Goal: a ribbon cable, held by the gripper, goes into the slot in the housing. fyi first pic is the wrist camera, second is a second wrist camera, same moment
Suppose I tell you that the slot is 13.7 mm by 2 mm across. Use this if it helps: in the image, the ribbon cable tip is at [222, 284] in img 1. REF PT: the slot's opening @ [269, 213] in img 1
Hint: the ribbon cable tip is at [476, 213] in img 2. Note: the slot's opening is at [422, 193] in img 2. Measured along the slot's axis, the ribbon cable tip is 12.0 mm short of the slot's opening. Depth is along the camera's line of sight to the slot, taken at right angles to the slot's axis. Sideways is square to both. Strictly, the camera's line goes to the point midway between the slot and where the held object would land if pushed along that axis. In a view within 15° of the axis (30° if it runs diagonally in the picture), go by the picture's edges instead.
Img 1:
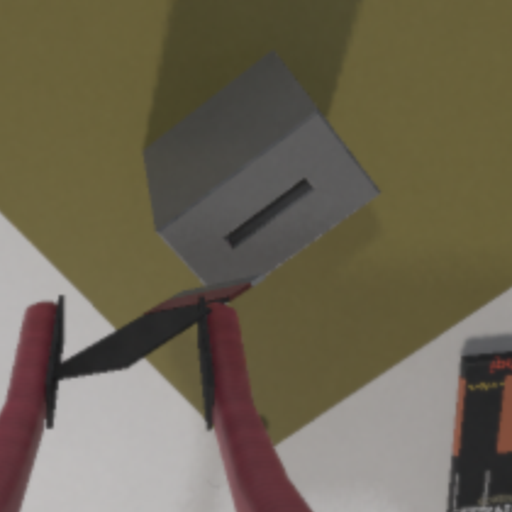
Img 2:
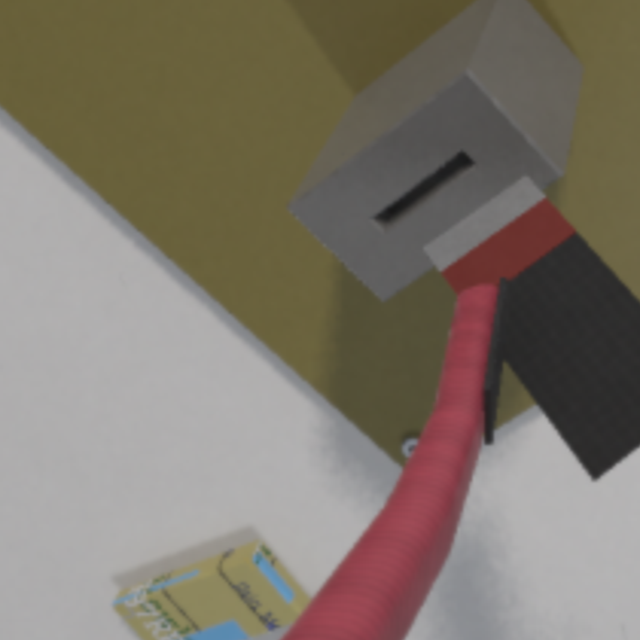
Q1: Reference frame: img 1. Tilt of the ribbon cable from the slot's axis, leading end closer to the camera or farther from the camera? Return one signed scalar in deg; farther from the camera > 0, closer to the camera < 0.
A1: 22.7
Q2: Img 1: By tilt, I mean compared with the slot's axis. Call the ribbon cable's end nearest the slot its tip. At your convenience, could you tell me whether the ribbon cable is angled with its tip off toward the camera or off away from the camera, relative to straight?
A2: Away
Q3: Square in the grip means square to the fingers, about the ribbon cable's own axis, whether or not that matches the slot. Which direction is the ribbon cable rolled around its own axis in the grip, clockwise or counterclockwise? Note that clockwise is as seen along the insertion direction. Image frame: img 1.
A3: counterclockwise
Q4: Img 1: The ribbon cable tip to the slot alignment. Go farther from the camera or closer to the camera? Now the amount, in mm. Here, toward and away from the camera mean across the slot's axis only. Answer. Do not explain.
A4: closer, 1.3 mm
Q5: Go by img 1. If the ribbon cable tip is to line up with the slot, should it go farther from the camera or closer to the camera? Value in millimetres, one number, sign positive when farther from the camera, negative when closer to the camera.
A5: -1.3
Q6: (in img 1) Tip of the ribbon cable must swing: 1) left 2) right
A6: 1
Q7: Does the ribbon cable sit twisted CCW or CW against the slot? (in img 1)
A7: It sits twisted 15.9° CW.
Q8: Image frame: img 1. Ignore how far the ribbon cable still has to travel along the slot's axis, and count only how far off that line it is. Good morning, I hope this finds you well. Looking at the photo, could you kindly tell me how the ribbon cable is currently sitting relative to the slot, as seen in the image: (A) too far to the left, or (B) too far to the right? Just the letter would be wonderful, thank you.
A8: A
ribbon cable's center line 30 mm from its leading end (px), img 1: [88, 367]
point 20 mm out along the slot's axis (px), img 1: [300, 283]
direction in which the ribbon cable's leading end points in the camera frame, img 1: [0.50, -0.20, 0.84]
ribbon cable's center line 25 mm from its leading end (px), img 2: [608, 375]
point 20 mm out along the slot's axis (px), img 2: [381, 292]
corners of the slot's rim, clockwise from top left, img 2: [371, 219], [462, 152], [474, 165], [384, 231]
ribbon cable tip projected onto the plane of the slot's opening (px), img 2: [493, 159]
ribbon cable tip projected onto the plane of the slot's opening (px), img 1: [210, 243]
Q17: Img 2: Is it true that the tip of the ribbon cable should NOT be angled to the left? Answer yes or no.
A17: yes
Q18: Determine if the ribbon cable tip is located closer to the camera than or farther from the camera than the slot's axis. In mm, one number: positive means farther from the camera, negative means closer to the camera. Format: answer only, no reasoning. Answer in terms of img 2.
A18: -6.9
